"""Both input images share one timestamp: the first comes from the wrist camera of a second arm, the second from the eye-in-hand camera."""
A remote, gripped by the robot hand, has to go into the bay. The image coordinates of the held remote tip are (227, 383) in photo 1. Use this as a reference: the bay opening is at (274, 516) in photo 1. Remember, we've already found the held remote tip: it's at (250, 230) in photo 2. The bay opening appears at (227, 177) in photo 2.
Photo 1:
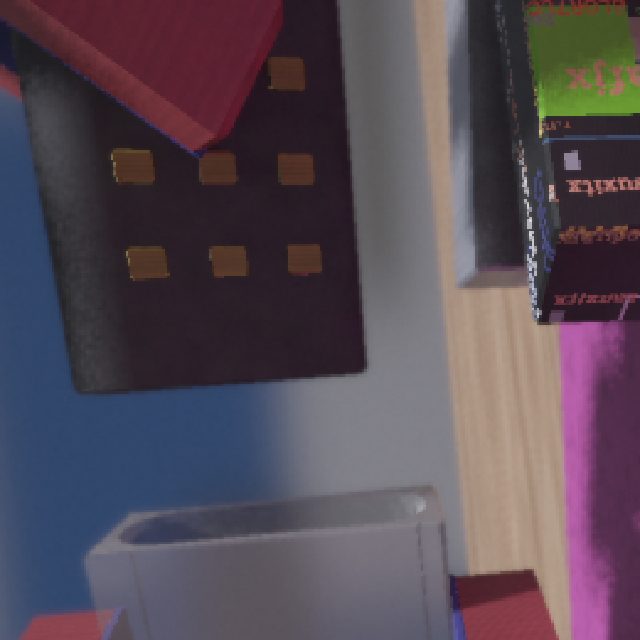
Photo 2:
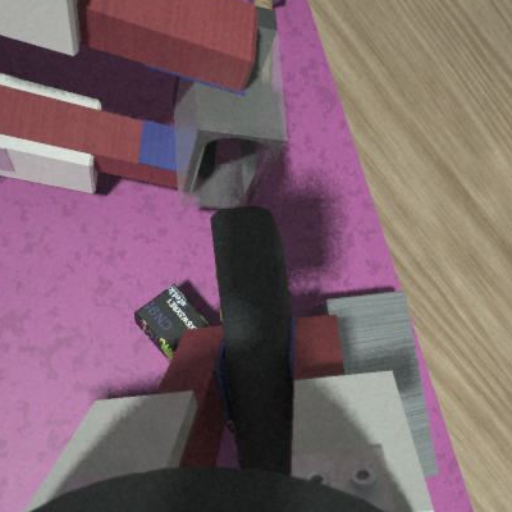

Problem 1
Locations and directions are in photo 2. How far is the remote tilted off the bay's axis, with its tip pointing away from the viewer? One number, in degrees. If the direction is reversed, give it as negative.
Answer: -2

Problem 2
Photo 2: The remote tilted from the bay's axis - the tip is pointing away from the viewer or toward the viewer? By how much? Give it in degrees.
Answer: toward, 2 degrees

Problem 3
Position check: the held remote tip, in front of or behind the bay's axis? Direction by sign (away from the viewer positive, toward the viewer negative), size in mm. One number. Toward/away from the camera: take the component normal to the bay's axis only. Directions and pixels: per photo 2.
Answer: -3.4

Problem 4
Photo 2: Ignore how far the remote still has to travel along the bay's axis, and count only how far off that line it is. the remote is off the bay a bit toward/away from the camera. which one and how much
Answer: toward, 3.4 mm

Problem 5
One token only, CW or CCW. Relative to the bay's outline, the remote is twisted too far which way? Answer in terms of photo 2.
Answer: CCW

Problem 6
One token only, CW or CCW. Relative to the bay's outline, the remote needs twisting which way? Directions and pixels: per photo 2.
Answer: CW

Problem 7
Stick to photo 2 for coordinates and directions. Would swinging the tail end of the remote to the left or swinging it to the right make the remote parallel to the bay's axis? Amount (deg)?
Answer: left, 3 degrees

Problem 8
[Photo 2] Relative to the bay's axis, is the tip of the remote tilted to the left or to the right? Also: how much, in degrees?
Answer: left, 3 degrees
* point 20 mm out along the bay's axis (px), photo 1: (254, 388)
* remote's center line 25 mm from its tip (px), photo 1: (205, 208)
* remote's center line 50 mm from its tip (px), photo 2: (268, 381)
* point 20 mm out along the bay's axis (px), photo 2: (231, 232)
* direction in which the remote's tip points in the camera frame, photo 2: [-0.14, -0.99, 0.10]
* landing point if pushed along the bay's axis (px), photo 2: (245, 171)
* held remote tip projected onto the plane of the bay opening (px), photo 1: (248, 512)
